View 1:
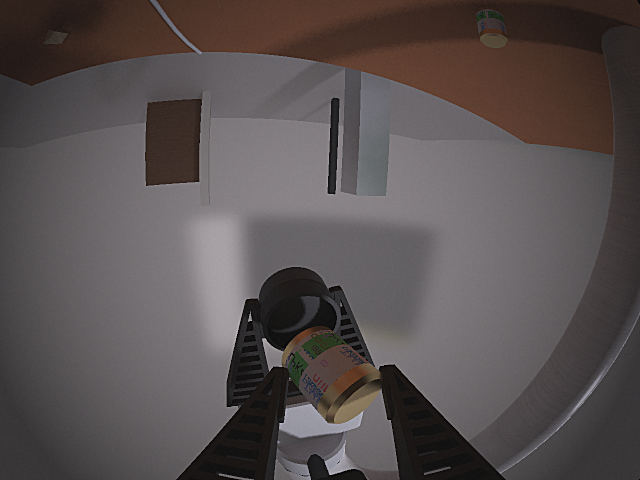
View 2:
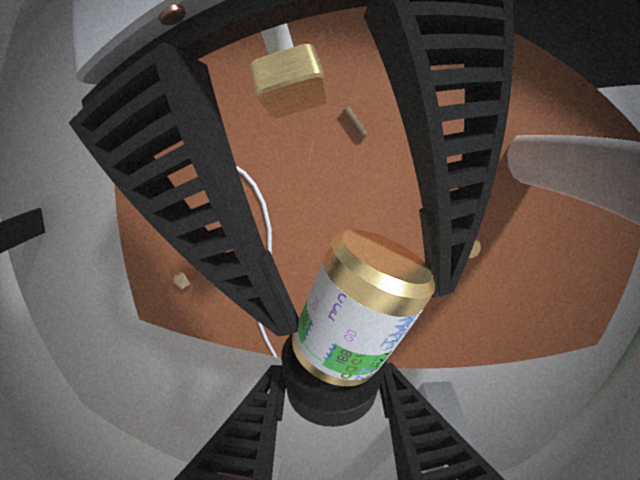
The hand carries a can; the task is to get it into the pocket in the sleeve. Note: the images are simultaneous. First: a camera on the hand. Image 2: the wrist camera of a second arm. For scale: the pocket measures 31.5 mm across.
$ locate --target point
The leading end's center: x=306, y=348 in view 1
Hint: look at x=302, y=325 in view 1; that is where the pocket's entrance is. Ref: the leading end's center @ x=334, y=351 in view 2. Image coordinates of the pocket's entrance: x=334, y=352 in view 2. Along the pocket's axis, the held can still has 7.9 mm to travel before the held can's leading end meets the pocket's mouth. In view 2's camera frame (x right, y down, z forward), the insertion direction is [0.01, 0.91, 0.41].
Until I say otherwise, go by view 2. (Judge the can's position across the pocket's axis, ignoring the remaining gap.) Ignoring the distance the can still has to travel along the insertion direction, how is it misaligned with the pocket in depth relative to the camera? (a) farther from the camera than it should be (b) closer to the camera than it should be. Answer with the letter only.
b
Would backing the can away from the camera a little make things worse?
No
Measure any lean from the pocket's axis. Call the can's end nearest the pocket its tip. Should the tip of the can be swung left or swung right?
It should be swung right.
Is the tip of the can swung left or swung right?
It's swung left.
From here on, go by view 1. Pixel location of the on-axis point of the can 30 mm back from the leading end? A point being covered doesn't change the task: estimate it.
x=351, y=394
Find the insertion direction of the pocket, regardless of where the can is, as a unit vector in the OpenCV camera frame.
[-0.26, -0.36, 0.89]
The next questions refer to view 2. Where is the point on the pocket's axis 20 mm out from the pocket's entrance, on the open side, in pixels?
x=336, y=307
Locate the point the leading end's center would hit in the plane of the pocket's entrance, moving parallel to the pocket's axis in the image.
x=333, y=367
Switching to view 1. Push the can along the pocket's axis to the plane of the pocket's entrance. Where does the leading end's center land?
x=302, y=336
